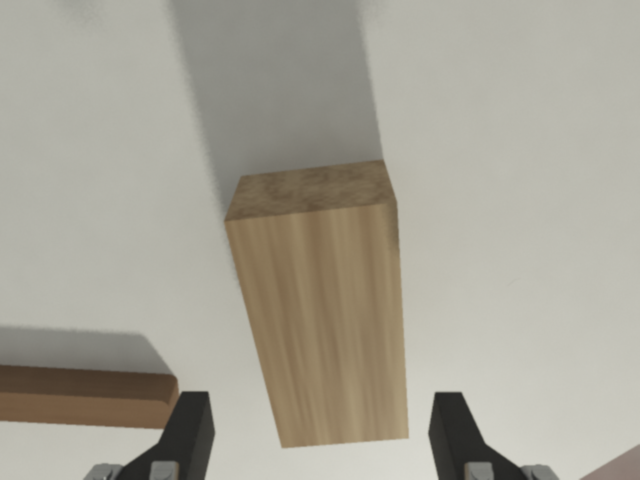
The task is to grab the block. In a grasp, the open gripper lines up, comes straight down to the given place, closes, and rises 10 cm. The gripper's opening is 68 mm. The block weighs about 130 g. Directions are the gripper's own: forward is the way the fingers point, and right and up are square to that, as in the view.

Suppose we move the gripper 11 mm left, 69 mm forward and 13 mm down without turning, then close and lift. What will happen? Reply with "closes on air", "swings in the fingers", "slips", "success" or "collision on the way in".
collision on the way in

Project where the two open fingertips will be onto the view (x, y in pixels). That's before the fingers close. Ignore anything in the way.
[220, 308] and [372, 309]

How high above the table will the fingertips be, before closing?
-4 mm
